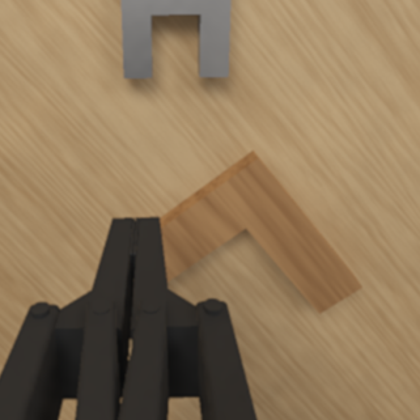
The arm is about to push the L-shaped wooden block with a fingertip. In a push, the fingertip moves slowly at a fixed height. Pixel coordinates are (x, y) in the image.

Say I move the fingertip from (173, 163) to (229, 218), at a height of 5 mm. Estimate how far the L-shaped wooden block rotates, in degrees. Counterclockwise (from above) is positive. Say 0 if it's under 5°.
0
